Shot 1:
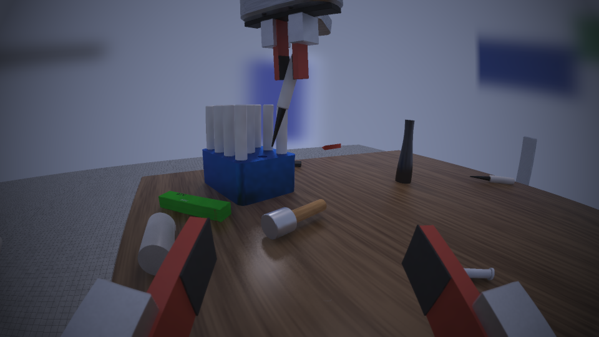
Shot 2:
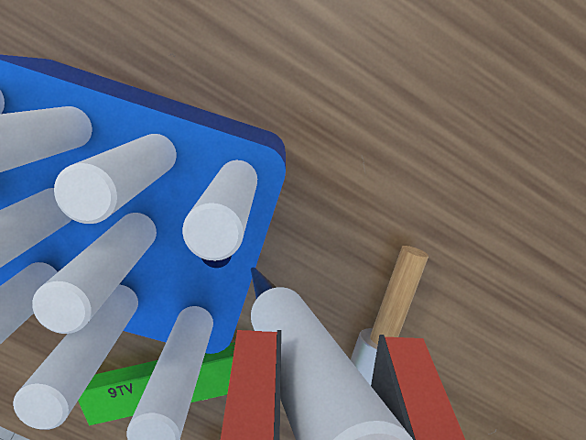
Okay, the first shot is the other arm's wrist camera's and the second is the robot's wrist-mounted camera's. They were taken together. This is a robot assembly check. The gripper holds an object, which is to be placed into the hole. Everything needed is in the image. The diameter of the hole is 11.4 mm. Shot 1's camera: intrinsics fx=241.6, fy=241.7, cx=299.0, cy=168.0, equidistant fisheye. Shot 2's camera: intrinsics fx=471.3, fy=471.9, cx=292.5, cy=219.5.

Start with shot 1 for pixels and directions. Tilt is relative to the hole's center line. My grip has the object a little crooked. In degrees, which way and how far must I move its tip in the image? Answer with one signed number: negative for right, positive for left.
-14°

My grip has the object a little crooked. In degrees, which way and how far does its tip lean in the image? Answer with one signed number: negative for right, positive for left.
14°

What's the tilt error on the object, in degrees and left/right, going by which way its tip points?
14° left

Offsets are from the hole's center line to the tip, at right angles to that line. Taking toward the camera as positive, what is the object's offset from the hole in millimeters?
9.2 mm

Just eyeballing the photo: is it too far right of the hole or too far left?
It's too far right.

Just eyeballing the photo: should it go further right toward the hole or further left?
It should go further left.
